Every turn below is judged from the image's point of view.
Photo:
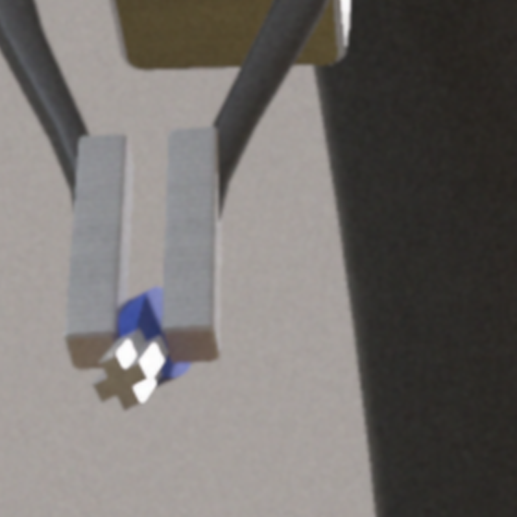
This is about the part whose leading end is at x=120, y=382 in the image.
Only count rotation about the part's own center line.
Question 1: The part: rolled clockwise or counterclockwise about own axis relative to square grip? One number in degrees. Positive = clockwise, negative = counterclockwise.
-22
